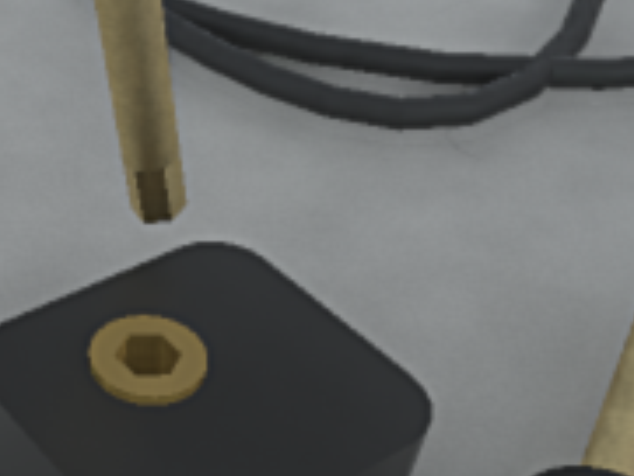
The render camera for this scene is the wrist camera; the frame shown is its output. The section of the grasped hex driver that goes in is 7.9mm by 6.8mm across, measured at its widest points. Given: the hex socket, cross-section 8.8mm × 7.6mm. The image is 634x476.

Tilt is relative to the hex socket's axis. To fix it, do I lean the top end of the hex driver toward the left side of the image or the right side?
Right side

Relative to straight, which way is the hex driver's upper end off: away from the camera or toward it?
Its upper end is off toward the camera.

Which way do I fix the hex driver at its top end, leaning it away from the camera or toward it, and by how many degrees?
Away from the camera, 5°

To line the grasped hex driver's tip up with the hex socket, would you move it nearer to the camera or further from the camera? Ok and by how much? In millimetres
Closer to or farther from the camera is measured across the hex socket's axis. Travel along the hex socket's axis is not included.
26.1 mm nearer

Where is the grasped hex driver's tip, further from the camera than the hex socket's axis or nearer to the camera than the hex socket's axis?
further

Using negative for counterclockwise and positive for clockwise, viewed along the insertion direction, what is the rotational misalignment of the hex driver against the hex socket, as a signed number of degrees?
+11°

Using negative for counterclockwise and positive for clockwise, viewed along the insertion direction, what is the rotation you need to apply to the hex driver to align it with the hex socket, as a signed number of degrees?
-11°

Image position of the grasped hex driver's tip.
[159, 209]

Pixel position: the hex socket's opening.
[148, 354]

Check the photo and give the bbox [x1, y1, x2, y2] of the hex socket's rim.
[115, 334, 181, 375]

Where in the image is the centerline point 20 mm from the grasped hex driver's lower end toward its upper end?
[141, 91]

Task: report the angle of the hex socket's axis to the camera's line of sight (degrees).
47

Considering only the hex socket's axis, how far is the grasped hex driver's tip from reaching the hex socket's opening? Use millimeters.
3.7 mm

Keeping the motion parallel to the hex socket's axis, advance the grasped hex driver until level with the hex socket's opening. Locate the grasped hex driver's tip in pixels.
[156, 229]
